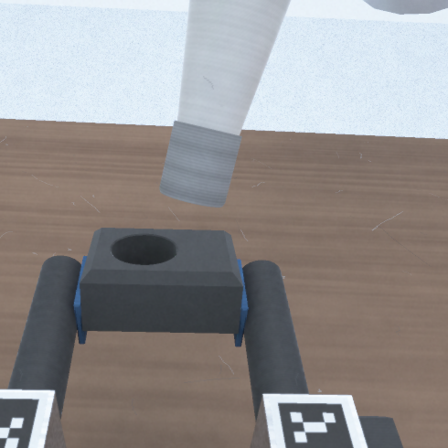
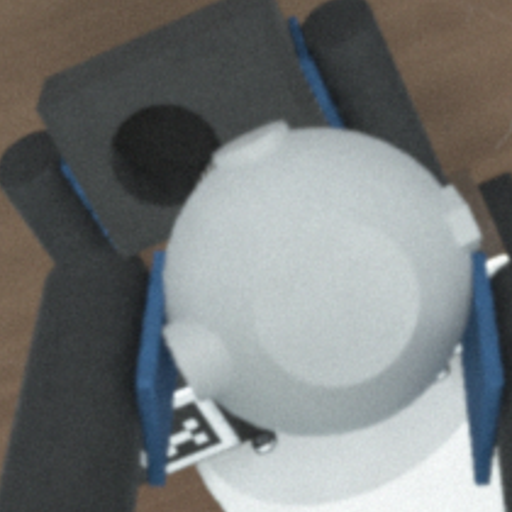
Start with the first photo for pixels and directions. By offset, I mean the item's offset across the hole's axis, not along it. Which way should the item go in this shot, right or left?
It should go left.
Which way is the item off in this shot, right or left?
It's off to the right.
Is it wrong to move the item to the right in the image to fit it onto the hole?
Yes
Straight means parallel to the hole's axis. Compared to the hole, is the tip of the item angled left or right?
Left.
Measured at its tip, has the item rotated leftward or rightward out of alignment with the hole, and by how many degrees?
Leftward, 11°
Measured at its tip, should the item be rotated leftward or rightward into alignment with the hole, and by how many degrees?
Rightward, 11°
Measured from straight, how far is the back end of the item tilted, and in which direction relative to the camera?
14°, away from the camera
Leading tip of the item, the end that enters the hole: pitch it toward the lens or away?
Away
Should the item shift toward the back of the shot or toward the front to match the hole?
Toward the back
